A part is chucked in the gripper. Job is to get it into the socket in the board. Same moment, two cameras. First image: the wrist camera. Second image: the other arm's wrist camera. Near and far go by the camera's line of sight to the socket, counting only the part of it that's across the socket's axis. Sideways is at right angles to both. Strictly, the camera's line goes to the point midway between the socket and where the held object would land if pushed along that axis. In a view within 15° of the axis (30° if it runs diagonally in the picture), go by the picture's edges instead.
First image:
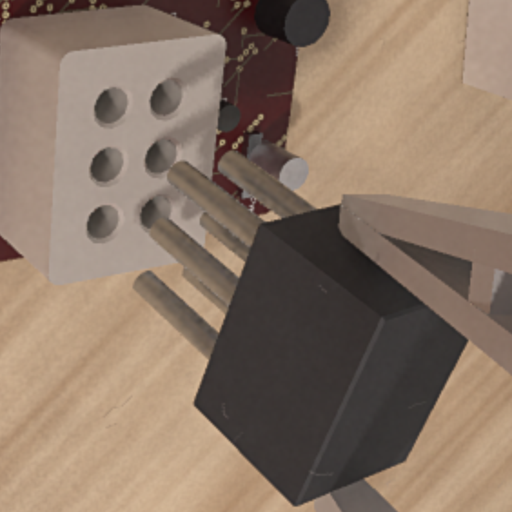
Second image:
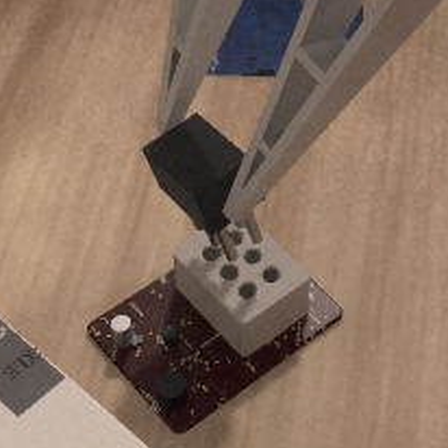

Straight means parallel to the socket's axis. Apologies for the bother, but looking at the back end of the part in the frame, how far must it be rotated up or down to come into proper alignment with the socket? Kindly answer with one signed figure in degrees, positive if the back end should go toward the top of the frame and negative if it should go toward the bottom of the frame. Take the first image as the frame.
+5°
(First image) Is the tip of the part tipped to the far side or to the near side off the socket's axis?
Near side
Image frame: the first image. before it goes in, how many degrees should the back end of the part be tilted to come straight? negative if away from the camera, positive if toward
+14°
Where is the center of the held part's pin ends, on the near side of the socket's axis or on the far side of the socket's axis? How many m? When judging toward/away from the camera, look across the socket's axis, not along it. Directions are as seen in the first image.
Far side, 0.0028 m
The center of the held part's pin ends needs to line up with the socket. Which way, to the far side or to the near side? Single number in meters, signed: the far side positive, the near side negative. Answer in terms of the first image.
-0.0028
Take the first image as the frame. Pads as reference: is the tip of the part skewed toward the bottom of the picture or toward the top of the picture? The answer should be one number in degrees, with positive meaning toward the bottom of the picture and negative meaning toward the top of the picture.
-19
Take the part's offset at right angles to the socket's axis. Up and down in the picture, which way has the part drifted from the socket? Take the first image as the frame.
Down
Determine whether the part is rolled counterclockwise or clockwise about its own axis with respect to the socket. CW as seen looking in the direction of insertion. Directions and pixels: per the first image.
Clockwise
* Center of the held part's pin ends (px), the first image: [185, 222]
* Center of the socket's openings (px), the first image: [136, 161]
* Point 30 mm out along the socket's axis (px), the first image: [298, 266]
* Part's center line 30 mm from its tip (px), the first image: [388, 391]
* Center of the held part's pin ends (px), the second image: [228, 232]
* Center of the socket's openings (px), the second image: [240, 263]
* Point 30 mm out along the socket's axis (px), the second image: [237, 193]
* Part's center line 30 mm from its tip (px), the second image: [195, 155]
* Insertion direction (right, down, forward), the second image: [-0.07, 0.68, 0.73]
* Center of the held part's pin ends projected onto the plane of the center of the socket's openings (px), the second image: [229, 255]
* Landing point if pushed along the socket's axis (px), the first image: [137, 189]
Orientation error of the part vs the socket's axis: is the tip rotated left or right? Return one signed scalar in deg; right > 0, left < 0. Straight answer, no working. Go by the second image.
14
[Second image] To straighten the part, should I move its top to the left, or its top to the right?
Top to the right
